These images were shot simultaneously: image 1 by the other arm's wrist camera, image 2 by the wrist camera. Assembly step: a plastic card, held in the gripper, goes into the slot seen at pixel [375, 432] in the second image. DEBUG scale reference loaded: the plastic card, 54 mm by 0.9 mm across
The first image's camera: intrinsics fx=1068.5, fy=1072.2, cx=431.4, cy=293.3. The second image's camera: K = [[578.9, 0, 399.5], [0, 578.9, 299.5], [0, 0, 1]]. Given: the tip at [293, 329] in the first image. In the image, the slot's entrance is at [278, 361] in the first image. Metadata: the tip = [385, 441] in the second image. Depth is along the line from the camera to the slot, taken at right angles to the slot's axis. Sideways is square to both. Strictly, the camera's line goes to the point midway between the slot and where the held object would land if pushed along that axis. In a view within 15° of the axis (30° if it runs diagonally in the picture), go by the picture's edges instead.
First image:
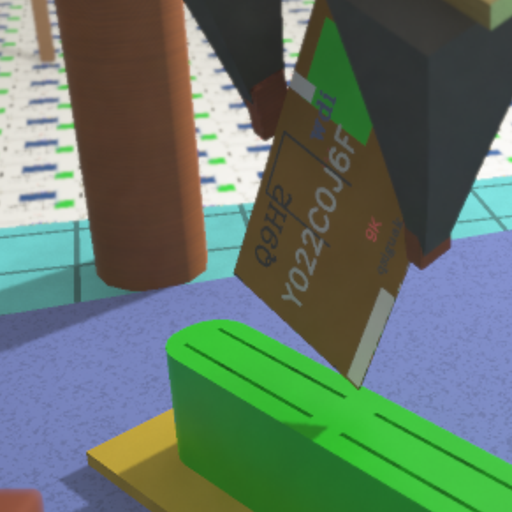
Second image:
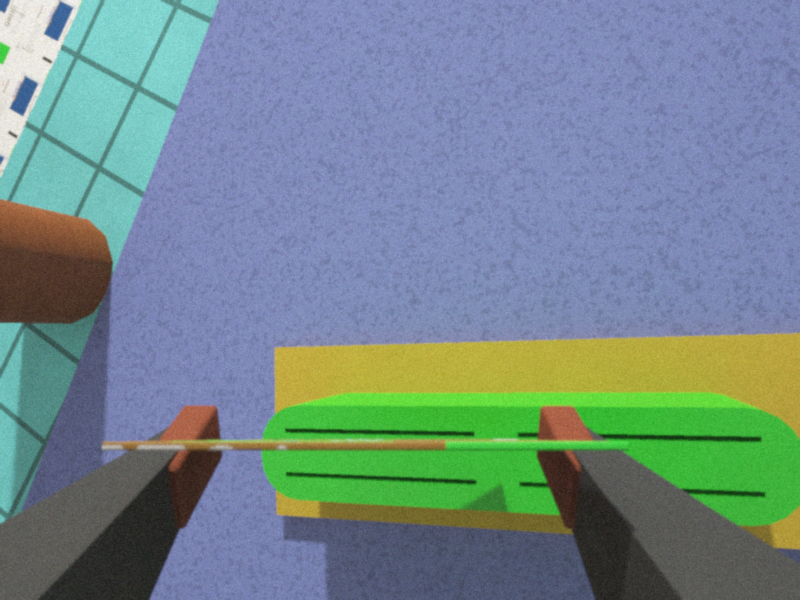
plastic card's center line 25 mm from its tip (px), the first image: [319, 255]
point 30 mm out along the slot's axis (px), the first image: [272, 266]
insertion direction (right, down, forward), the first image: [-0.01, 0.88, 0.47]
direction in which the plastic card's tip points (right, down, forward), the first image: [-0.33, 0.79, 0.51]
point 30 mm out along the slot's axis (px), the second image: [330, 453]
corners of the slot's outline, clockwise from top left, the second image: [288, 428], [470, 431], [470, 436], [288, 433]
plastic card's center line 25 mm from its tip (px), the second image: [382, 441]
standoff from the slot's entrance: 13.3 mm
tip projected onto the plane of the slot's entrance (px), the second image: [401, 432]
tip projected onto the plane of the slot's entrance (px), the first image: [296, 370]
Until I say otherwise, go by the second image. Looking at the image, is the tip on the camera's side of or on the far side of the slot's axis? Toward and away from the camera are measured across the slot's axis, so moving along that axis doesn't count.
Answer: camera's side
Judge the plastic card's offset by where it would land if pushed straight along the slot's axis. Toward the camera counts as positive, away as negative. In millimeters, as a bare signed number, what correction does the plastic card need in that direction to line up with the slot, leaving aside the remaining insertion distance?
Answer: -6.6
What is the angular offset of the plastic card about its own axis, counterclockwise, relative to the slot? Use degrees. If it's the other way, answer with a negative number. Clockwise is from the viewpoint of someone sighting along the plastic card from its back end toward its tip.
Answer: 0
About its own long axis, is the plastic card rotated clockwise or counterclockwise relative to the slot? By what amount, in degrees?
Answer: 0°
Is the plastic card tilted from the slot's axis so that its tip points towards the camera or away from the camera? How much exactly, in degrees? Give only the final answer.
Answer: 19° away
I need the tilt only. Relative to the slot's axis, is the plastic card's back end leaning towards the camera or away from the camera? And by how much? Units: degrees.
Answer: 19° towards
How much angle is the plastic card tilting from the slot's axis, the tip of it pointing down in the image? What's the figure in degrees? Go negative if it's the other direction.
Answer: 1
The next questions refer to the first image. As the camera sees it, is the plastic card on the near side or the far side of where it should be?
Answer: the near side
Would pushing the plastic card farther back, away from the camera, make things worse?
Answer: No
